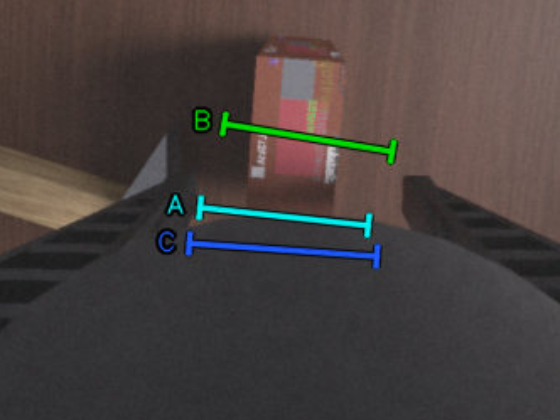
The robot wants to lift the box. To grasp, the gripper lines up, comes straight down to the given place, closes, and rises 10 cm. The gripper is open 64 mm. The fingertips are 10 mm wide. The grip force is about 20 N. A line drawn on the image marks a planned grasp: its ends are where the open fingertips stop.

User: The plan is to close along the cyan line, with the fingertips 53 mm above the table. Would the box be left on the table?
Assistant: No
